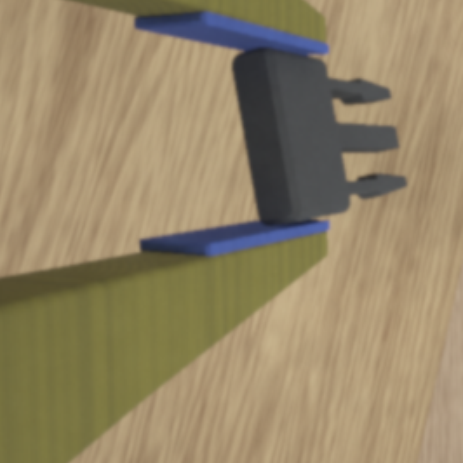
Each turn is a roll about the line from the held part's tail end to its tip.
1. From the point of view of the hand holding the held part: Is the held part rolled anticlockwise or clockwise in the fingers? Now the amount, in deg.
anticlockwise, 11 degrees
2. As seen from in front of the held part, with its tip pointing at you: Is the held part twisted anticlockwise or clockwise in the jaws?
clockwise
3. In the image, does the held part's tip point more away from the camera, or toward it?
away
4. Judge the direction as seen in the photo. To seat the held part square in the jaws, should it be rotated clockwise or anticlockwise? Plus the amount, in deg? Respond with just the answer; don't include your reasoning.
clockwise, 11 degrees
